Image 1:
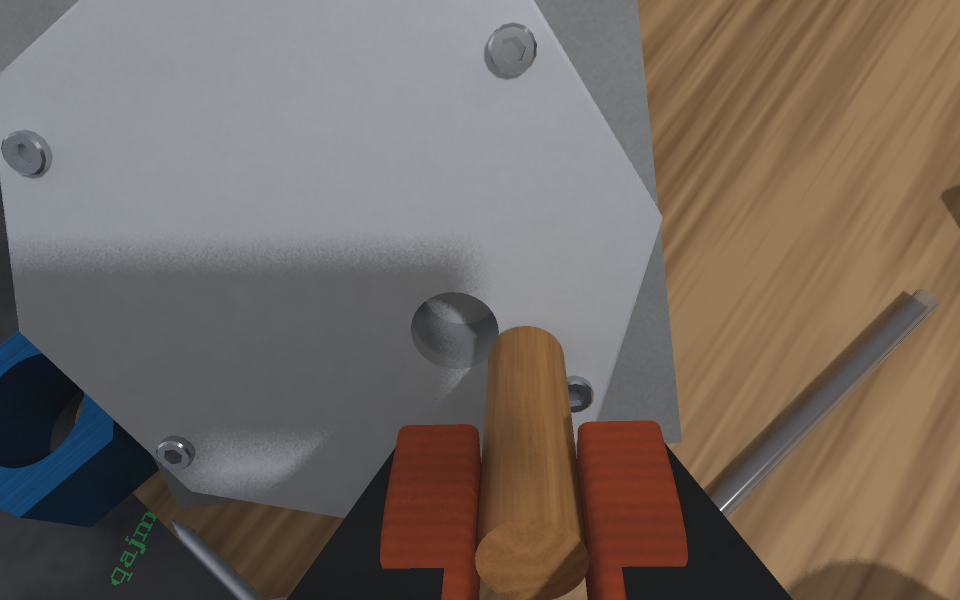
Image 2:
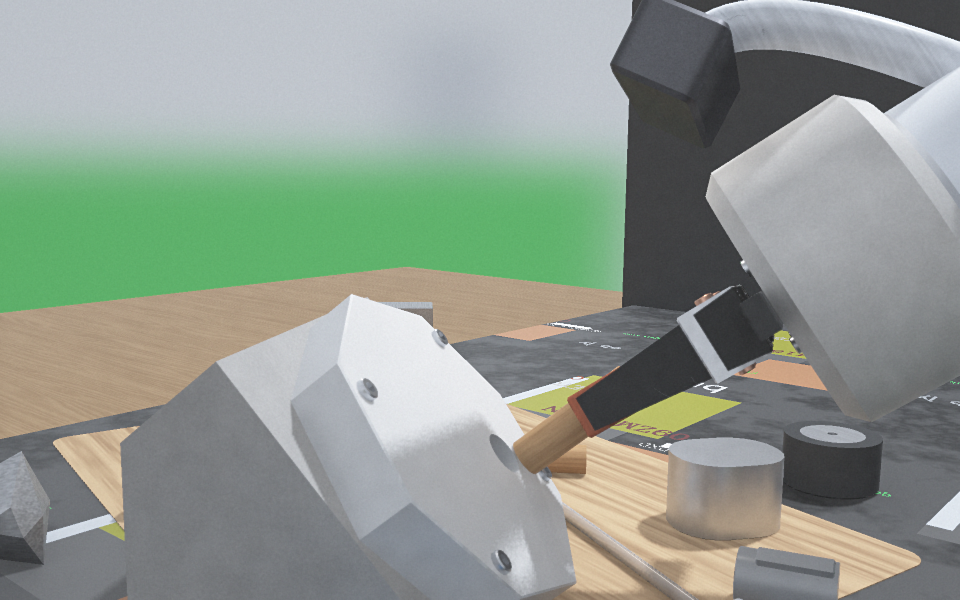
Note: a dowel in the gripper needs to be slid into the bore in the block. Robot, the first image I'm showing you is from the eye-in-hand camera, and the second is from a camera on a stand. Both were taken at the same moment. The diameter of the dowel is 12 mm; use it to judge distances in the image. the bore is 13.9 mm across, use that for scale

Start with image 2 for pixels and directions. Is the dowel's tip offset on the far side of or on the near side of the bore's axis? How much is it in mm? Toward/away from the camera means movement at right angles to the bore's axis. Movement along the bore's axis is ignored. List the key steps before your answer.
Image 2: leading end at (525, 457), bore at (504, 453)
Image 1: leading end at (526, 359), bore at (454, 331)
Let g be the gap along the axis, d the offset away from image 2's camera, and s the offset downward in image 2
s ≈ 4.9 mm
In image 2 it looks 4.5 mm out along the axis: 0.94 g + 0.33 d = 4.5
In image 1 it looks 11.8 mm across the axis (right is positive): 0.97 d + 0.22 s = 11.8
Solving: g = 0.9 mm, d = 11.1 mm
Final answer: 11.1 mm to the far side
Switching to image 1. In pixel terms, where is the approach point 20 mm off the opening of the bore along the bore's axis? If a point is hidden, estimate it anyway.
(442, 405)
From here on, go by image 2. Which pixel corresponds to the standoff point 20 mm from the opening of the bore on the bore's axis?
(555, 415)
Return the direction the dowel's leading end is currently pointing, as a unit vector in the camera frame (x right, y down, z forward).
[-0.76, 0.60, 0.26]
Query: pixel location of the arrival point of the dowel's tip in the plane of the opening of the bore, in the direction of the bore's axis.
(523, 459)
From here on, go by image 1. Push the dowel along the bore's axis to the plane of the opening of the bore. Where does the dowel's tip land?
(526, 356)
